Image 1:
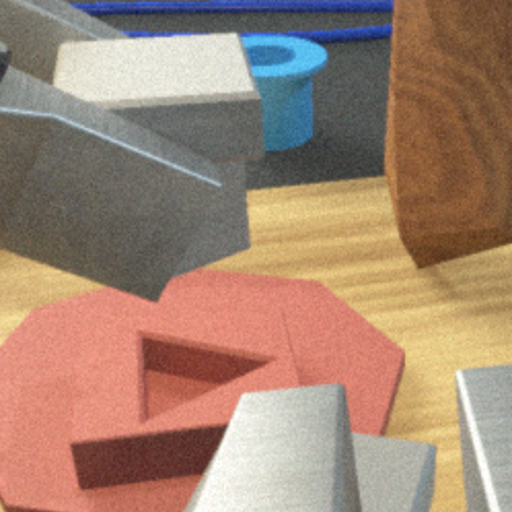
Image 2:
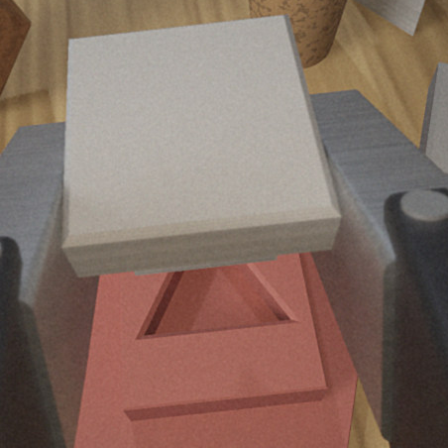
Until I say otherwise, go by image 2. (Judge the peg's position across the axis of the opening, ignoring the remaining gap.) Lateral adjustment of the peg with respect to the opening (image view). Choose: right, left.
Right

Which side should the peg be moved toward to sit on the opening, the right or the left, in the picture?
right

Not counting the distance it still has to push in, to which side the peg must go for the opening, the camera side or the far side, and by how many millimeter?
To the camera side, 0.7 mm.

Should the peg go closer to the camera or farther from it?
Closer
